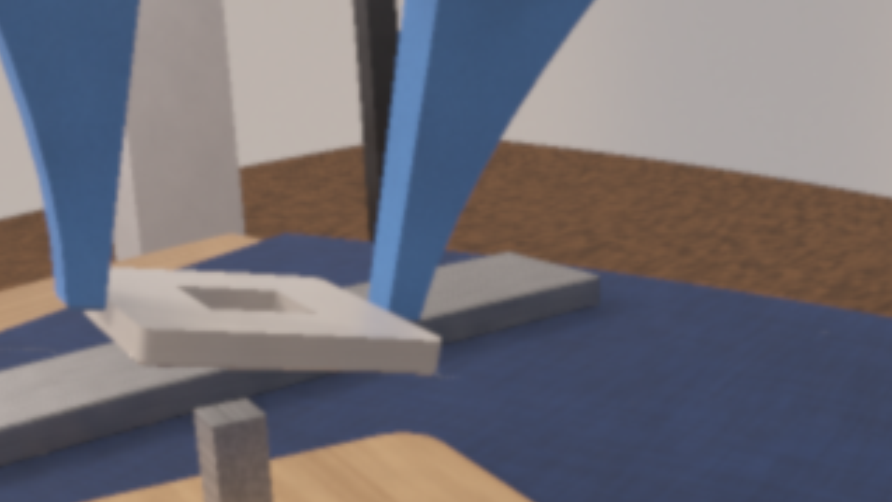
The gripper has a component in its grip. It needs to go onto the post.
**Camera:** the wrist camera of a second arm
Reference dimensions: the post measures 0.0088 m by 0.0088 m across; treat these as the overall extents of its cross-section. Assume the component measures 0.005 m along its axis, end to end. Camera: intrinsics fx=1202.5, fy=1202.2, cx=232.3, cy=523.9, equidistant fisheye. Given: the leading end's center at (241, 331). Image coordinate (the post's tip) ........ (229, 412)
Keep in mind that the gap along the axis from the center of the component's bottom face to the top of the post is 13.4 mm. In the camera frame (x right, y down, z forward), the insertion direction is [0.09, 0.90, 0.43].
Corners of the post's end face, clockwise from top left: (193, 409), (245, 398), (266, 415), (212, 426)
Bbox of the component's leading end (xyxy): [65, 296, 441, 375]
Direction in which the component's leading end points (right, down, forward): [-0.11, 0.93, 0.36]
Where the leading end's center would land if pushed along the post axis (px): (248, 414)

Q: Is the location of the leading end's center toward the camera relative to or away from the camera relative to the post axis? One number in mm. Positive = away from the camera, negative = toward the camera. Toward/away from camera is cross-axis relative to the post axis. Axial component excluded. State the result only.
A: -1.8

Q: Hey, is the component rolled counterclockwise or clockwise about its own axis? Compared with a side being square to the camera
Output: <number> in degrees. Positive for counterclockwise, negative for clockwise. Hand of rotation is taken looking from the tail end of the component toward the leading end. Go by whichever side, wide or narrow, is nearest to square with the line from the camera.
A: +22

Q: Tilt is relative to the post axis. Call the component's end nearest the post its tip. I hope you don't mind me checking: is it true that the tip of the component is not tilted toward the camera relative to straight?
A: No

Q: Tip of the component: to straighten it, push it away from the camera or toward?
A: Away

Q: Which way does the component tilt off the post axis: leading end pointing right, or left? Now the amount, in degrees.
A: Left, 12 degrees

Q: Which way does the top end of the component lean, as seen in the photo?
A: Right

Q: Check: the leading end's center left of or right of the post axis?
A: Right
